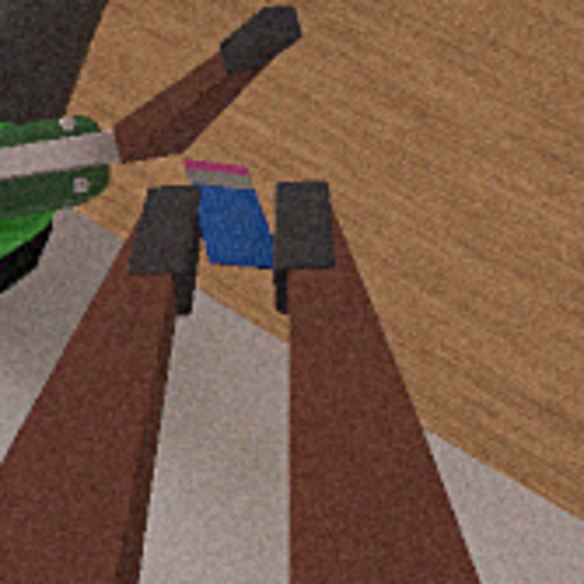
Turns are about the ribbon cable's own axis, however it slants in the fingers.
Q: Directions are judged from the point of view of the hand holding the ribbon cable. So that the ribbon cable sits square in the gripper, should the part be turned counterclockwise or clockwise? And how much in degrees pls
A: 14° counterclockwise
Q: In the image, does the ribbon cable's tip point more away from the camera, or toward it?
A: away
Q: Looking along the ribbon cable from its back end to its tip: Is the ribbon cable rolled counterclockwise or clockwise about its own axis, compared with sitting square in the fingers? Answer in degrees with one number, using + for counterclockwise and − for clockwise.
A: -14
